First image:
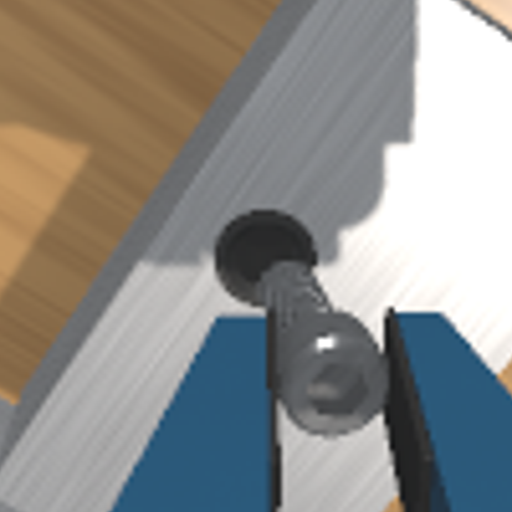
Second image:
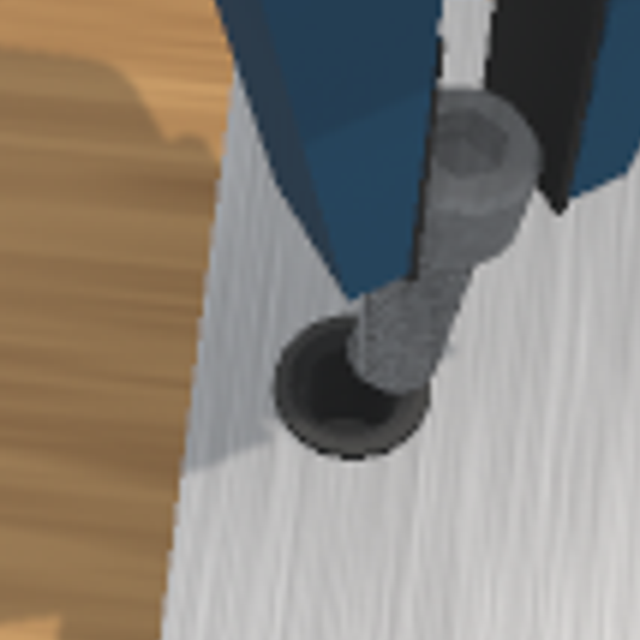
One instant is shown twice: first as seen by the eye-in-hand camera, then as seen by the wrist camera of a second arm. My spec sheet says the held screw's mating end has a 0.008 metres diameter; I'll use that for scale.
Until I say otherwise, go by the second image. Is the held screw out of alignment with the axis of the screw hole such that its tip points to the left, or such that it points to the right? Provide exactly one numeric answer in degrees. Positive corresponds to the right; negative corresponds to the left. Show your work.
Tip at [393, 356]
20 mm back along its center line: [441, 215]
If it were straight, that would be at [408, 234]
The difference has a component of 30.5 px to the right
At about 12.65 px/mm, that's 30.5 / 12.65 = 2.4 mm
Its rear end leans asin(2.4 / 20) = 7° that way, so its tip points to the left
So: -7

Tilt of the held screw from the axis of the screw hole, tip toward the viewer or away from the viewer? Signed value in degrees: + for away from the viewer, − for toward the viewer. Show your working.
Tip at [393, 356]
20 mm back along its center line: [441, 215]
If it were straight, that would be at [408, 234]
The difference has a component of 24.1 px away from the viewer
At about 10.89 px/mm, that's 24.1 / 10.89 = 2.2 mm
Its rear end leans asin(2.2 / 20) = 6° that way, so its tip points toward the viewer
So: -6
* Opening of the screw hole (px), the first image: [265, 261]
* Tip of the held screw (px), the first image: [287, 287]
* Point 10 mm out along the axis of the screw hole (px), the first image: [266, 291]
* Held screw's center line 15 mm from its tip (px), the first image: [311, 335]
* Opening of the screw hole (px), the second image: [352, 383]
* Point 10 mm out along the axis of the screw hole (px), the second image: [358, 327]
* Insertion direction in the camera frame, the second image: [0.05, 0.38, 0.93]
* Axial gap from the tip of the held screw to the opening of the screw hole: 5.1 mm
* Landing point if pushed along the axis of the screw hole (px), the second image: [389, 384]
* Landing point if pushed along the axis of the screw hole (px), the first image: [286, 272]

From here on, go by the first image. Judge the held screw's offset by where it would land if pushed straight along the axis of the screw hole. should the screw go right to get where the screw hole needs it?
no
